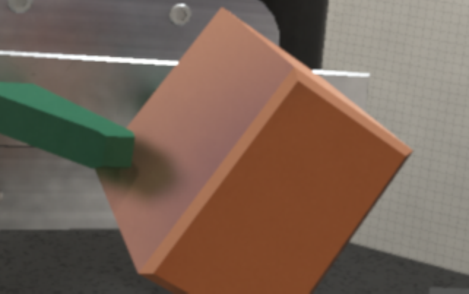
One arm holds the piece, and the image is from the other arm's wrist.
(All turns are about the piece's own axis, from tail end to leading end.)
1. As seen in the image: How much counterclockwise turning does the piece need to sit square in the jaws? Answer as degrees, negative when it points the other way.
29
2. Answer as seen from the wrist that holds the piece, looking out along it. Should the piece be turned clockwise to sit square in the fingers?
yes
